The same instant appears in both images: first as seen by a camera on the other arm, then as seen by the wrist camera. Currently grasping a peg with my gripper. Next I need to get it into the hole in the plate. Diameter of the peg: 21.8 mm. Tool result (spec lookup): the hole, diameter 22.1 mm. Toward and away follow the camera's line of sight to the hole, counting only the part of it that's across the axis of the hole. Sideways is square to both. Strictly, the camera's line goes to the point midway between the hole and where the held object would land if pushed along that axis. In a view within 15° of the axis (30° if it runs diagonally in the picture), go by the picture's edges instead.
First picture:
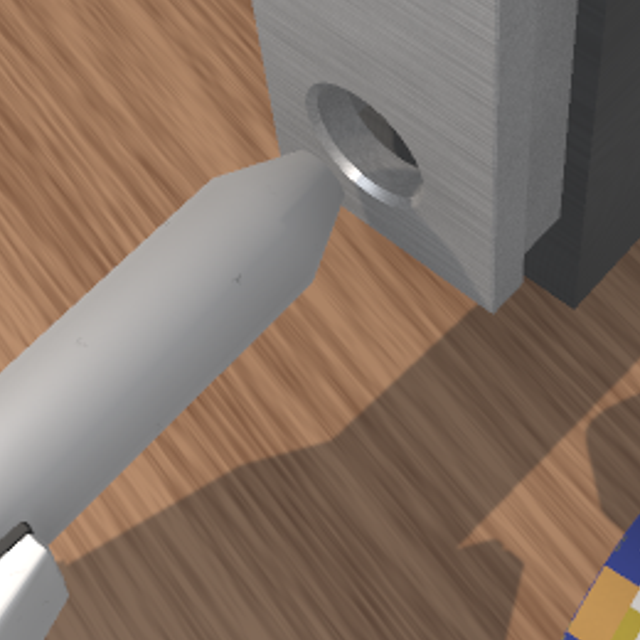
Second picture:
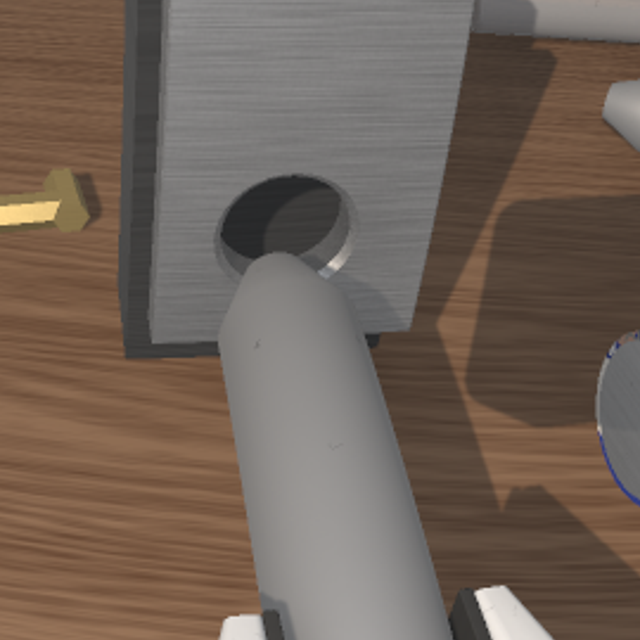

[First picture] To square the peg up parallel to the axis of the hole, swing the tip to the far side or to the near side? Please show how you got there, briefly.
If it were straight, the peg would be seen about 68° from end-on
It's seen about 71° from end-on
Its tail end leans 71 - 68 = 3° to the far side, so its tip points to the near side
Answer: far side

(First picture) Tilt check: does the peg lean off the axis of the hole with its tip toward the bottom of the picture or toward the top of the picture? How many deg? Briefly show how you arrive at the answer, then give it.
Tip at (320, 175)
50 mm back along its center line: (77, 407)
If it were straight, that would be at (73, 399)
The difference has a component of 8.6 px toward the bottom of the picture
At about 7.15 px/mm, that's 8.6 / 7.15 = 1.2 mm
Its tail end leans asin(1.2 / 50) = 1° that way, so its tip points toward the top of the picture
Answer: up, 1 degree

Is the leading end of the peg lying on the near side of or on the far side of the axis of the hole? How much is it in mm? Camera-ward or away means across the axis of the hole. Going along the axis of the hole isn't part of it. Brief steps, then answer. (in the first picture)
The first picture: tip at (320, 175), hole at (363, 147)
The second picture: tip at (274, 276), hole at (287, 236)
Let g be the gap along the axis, d the offset away from the first picture's camera, and s the offset downward in the first picture
s ≈ -1.3 mm
In the first picture it looks 7.9 mm out along the axis: 0.91 g + 0.41 d = 7.9
In the second picture it looks -4.0 mm across the axis (right is positive): -0.77 d + 0.64 s = -4.0
Solving: g = 6.8 mm, d = 4.1 mm
Answer: far side, 4.1 mm
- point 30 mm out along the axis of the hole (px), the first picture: (224, 274)
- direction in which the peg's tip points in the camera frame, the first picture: [0.65, -0.65, 0.39]
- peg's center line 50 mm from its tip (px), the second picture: (334, 529)
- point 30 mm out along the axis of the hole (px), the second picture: (326, 357)
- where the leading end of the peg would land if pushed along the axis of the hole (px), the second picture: (267, 251)
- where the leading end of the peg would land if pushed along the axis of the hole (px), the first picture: (350, 148)

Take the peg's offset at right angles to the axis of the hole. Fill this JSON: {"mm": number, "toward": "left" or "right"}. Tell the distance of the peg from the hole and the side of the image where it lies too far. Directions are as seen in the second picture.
{"mm": 3.9, "toward": "left"}

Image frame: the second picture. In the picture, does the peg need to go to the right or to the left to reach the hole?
It needs to go to the right.
